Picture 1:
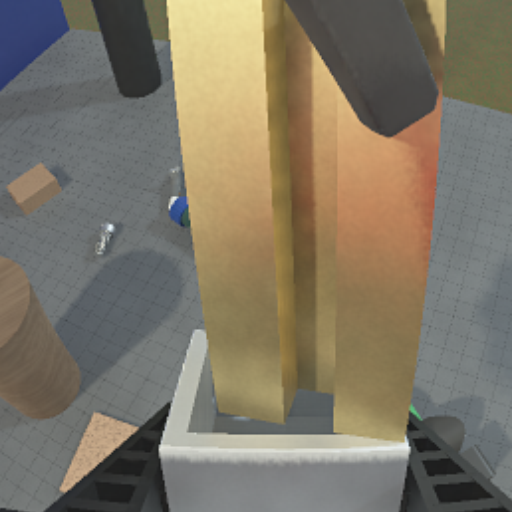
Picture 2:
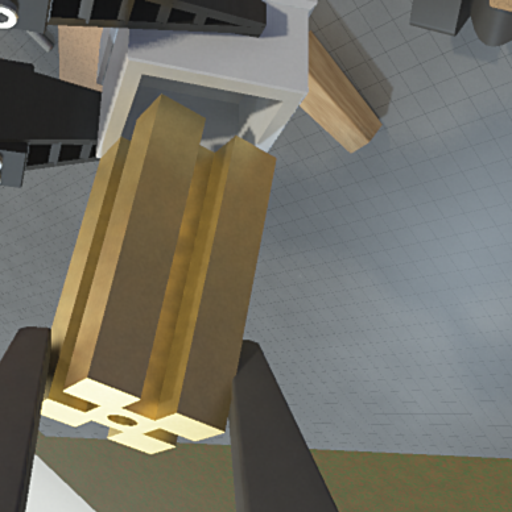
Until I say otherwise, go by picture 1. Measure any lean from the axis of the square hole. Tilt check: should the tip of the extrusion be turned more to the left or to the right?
left
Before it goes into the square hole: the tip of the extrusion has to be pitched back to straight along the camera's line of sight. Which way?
Toward the lens
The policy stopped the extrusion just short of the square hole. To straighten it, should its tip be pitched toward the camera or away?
Its tip should be pitched toward the camera.
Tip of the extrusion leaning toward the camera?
No
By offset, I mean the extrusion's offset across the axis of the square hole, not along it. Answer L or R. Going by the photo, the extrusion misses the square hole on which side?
R
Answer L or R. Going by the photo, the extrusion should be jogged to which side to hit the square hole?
L
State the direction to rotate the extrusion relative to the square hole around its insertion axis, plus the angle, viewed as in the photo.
counterclockwise, 16°
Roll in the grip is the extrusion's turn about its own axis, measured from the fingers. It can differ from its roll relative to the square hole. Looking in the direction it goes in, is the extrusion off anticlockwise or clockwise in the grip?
clockwise
